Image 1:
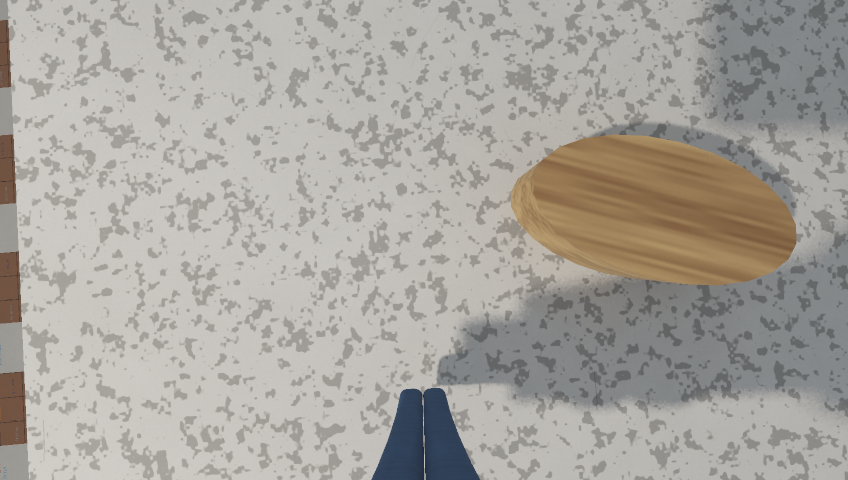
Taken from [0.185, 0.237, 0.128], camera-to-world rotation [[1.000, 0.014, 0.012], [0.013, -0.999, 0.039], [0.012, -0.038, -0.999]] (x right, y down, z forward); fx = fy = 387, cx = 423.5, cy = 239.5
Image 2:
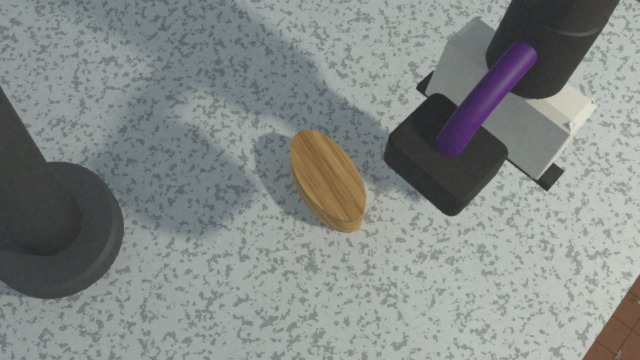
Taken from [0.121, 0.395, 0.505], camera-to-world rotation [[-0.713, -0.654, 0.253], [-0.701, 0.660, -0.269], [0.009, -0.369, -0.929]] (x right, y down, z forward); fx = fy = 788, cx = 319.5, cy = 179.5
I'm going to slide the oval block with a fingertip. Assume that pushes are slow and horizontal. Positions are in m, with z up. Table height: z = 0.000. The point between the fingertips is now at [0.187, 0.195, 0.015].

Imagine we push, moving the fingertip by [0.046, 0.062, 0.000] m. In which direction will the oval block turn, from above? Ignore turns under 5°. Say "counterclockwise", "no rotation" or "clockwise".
clockwise

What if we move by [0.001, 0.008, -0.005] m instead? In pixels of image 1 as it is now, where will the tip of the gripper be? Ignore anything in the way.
[426, 369]

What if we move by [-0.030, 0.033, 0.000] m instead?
[321, 285]

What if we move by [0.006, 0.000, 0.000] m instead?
[442, 400]
